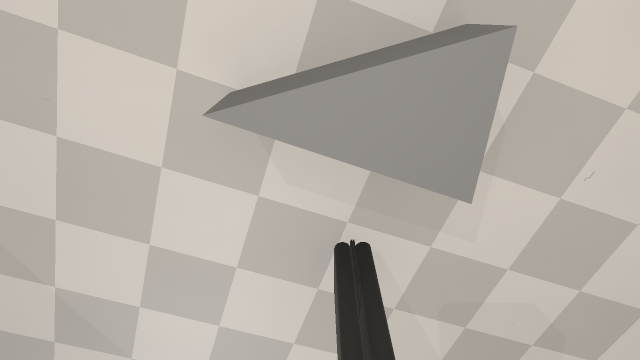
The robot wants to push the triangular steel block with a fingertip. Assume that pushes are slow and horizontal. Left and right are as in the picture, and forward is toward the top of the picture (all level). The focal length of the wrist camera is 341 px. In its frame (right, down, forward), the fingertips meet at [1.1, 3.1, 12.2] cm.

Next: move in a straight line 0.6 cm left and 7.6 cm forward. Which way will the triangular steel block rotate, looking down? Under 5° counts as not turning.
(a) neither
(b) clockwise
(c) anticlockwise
b
